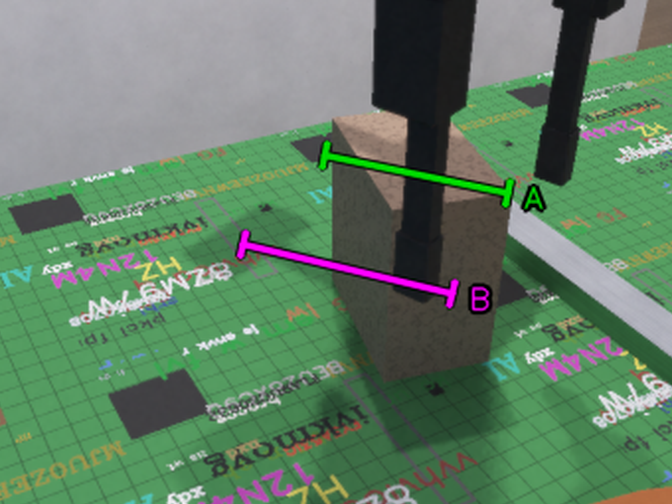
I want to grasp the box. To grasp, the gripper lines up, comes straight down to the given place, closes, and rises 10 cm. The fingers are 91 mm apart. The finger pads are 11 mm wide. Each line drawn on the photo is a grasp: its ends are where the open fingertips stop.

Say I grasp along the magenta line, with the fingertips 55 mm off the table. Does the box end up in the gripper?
No.
